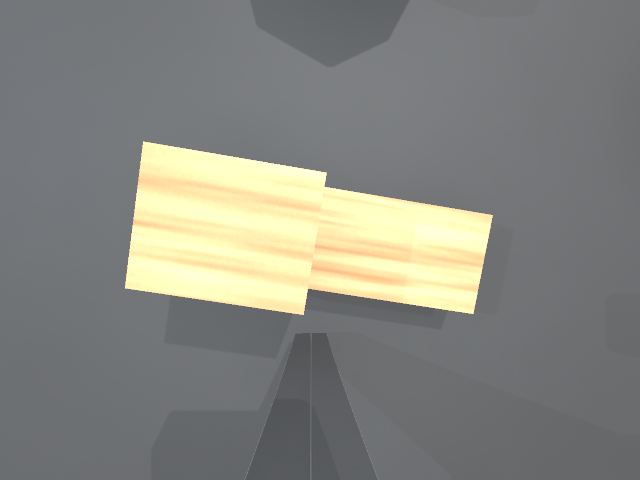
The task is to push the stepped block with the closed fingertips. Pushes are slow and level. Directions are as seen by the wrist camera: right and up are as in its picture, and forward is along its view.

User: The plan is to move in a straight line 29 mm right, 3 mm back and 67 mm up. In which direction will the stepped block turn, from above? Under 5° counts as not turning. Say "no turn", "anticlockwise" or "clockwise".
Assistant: anticlockwise
